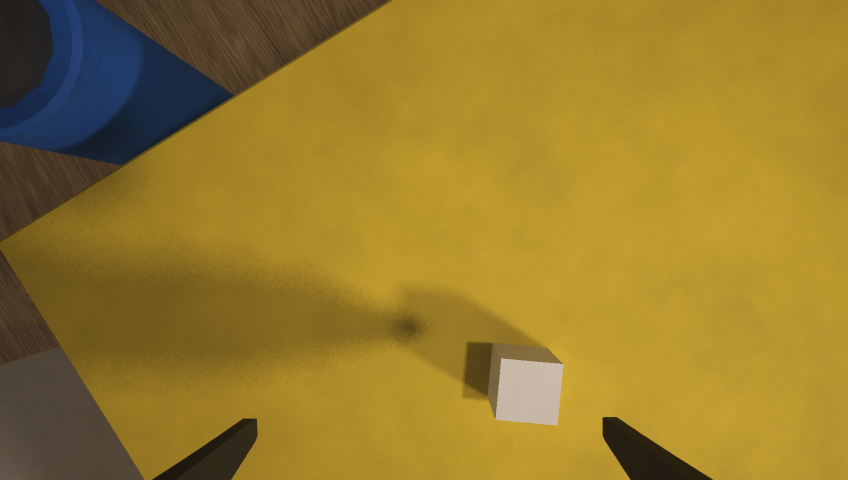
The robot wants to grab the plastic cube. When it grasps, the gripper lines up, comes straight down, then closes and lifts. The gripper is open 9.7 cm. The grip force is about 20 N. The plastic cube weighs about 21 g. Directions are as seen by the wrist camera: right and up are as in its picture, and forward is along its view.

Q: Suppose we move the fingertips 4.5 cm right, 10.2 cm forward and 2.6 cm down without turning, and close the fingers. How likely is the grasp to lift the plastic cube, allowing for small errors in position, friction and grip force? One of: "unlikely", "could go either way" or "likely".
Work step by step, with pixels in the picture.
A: Open fingertips: [419, 397] and [612, 396]
Their height above the table: 0.8 cm
Way in: clear.
The fingers overlap it by 2.1 cm from their tips.
Width at the pads: 2.8 cm
Once gripped, the pads press on it head-on.
Weight: about 21 g
Center of mass: [523, 381], 1.1 cm horizontally from the middle of where it's gripped
The pads can hold that.
Answer: likely
